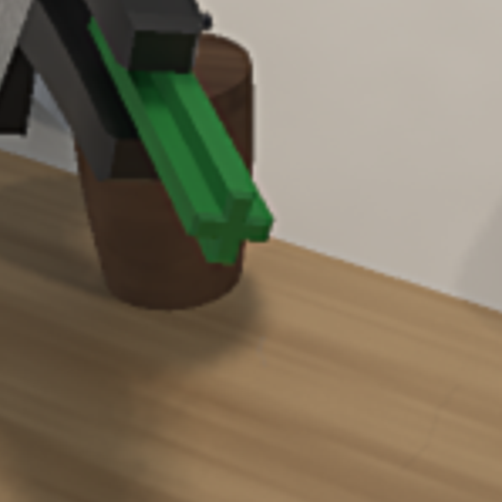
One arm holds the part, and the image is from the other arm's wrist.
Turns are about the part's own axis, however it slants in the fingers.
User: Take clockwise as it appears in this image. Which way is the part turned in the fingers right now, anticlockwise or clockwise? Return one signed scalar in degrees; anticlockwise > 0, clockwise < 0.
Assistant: -5
